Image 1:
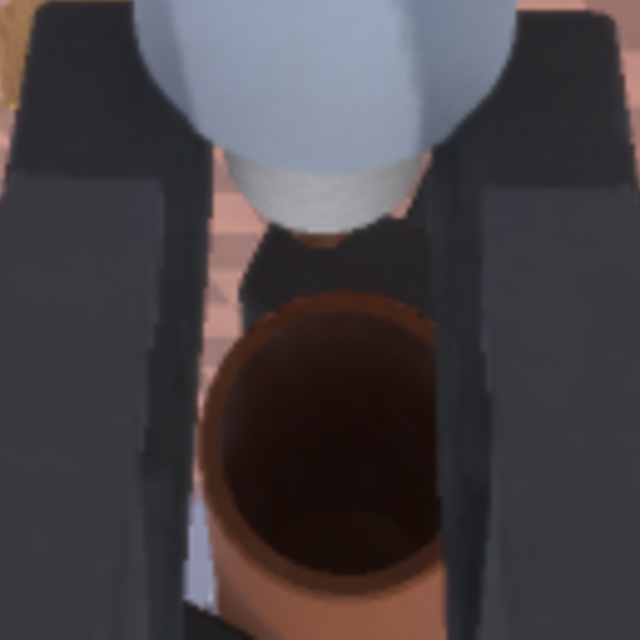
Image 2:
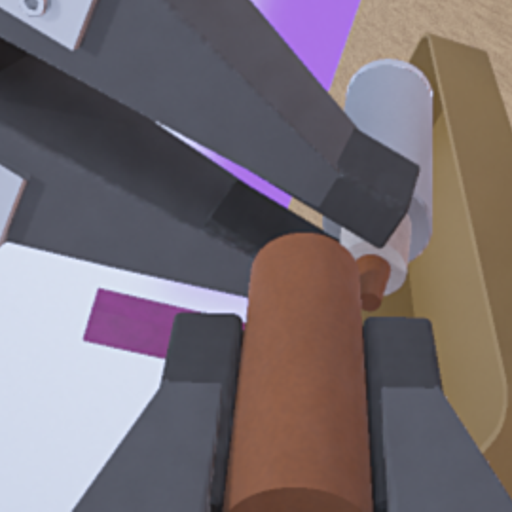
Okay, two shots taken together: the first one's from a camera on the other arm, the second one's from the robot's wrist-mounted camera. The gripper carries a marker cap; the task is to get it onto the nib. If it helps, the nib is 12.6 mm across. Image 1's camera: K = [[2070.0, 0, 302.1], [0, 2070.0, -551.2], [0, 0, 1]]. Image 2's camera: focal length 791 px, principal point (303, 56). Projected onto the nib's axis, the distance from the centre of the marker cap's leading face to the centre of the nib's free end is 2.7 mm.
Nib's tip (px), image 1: (321, 218)
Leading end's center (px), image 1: (345, 437)
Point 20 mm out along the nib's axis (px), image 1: (318, 388)
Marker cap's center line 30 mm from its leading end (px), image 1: (345, 600)
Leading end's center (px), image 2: (305, 274)
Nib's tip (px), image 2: (368, 302)
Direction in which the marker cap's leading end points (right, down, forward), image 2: [0.02, -0.45, 0.89]
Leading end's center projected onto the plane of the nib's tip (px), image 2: (307, 263)
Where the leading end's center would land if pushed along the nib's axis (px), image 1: (346, 413)

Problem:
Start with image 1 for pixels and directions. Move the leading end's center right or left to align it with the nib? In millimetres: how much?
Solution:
Left, 1.7 mm

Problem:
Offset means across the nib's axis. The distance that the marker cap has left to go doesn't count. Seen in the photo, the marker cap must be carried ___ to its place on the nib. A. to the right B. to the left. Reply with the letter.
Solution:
B

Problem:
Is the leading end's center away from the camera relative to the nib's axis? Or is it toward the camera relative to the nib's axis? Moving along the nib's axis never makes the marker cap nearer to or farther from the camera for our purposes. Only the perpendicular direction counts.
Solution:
Toward

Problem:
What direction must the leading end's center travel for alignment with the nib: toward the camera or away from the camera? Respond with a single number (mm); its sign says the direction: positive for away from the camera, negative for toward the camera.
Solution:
11.6

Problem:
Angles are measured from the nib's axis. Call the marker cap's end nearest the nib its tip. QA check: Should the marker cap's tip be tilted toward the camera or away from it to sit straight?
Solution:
The tip should be tilted 7° away from the camera.

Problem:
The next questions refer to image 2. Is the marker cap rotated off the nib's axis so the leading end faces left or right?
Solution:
Left

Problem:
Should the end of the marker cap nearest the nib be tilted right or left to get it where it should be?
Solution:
right
